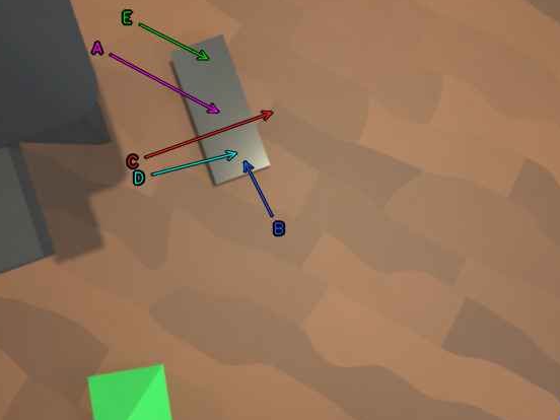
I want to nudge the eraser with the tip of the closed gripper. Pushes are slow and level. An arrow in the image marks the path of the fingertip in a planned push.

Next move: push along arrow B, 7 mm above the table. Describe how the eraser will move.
It slides along with almost no turn.

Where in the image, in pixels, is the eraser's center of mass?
(220, 111)
